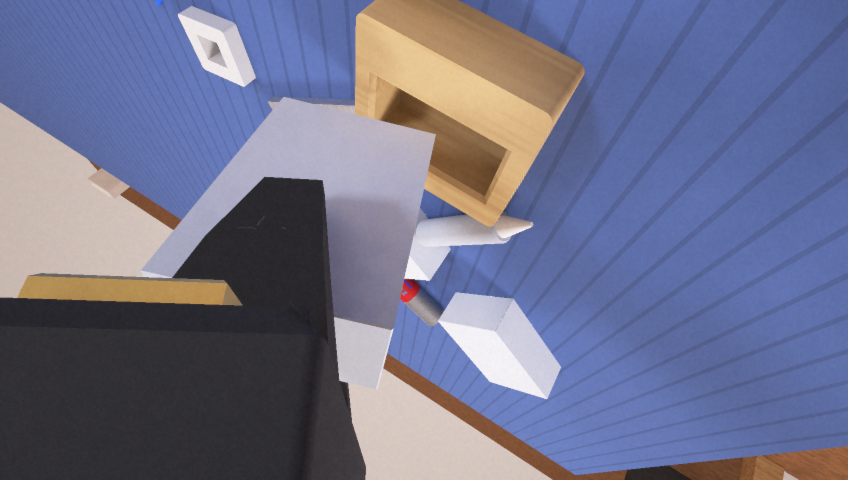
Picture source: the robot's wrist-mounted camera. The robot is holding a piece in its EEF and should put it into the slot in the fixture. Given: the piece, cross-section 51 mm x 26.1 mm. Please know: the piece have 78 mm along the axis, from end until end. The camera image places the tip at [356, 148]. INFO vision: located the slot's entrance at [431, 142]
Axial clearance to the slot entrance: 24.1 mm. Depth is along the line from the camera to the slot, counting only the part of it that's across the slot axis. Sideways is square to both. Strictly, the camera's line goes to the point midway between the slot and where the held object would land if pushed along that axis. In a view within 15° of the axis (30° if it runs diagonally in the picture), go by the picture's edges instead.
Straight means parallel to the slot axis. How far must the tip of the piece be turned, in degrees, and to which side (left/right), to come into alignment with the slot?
12 degrees, right
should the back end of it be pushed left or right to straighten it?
left
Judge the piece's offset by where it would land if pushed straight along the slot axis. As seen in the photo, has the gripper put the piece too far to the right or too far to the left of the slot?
It has put it too far to the left.
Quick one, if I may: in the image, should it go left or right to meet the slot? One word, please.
right
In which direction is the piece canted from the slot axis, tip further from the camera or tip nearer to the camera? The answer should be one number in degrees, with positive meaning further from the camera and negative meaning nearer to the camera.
24
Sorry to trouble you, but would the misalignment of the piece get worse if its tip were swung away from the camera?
Yes
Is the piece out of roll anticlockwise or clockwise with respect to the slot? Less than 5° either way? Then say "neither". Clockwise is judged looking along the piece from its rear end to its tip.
neither
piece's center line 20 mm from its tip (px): [341, 181]
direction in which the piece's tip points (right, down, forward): [0.13, -0.67, 0.73]
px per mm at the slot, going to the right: 2.6
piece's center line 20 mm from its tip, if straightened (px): [320, 186]
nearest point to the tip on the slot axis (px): [396, 183]
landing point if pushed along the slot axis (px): [394, 108]
